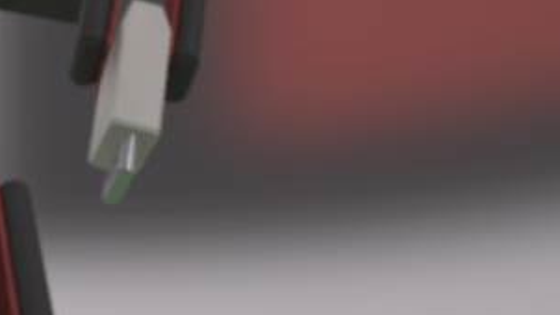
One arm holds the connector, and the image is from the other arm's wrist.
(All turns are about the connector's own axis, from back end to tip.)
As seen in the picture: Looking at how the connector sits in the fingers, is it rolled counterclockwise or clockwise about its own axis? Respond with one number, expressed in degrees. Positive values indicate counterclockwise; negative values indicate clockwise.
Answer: -7
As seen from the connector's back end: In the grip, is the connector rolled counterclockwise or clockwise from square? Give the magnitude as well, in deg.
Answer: counterclockwise, 7°
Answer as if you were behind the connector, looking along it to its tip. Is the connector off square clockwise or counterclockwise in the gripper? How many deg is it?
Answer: counterclockwise, 7°
